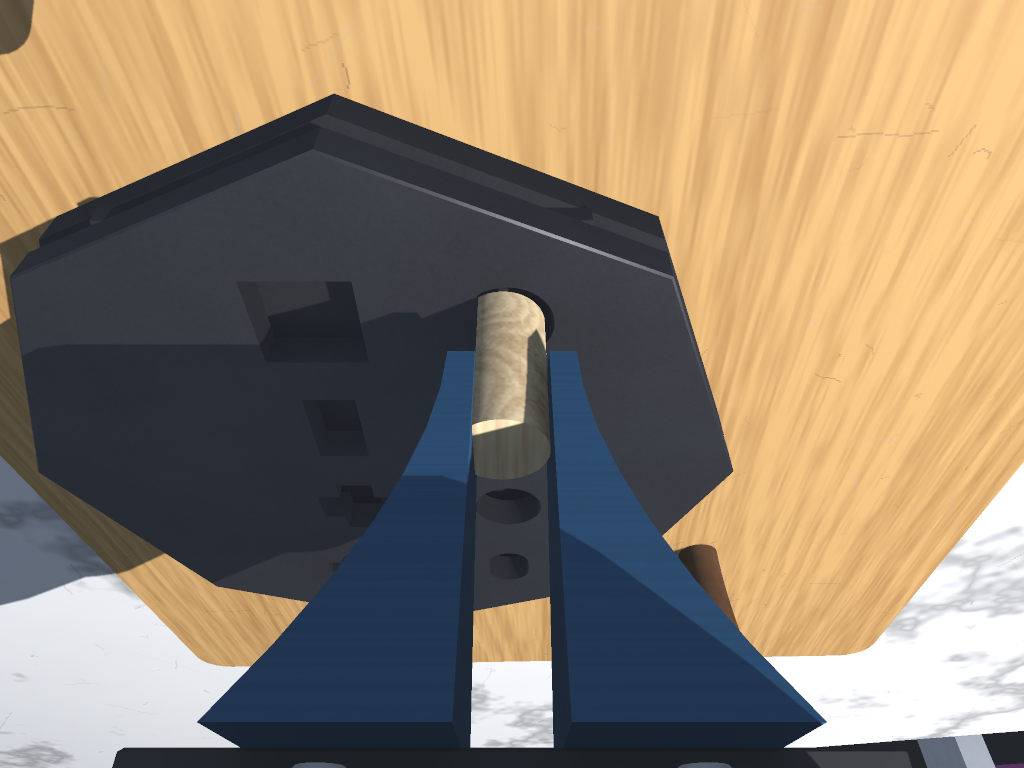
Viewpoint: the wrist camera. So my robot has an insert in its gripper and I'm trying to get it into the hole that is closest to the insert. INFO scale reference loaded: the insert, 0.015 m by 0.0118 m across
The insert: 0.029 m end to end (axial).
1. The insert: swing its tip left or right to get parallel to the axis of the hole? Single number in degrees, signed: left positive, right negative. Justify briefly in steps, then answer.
Tip at (503, 323)
20 mm back along its center line: (502, 407)
If it were straight, that would be at (502, 407)
The difference has a component of 0.0 px left
At about 6.23 px/mm, that's 0.0 / 6.23 = 0.0 mm
Its tail end leans asin(0.0 / 20) = 0° that way
Final answer: 0
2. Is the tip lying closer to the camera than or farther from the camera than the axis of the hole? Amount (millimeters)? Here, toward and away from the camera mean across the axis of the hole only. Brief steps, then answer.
Tip at (503, 323), hole at (507, 324)
Gap along the axis ≈ 0.1 mm
Pushed straight in, it lands at (503, 323)
Its miss has a component of 1.2 px closer to the camera
Scale that way ≈ 4.12 px/mm
Offset = 1.2 / 4.12 = 0.3 mm
Final answer: 0.3 mm closer
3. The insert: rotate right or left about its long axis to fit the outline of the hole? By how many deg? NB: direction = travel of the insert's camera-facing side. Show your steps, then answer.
Across its tip, its midline runs from (470, 323) to (535, 323)
Matched to the hole, that would run from (470, 323) to (535, 323)
So it's rolled about 0°
Final answer: 0 deg
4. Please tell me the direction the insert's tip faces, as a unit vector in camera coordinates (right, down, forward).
[0.00, -0.73, 0.68]
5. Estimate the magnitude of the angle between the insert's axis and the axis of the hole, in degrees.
0
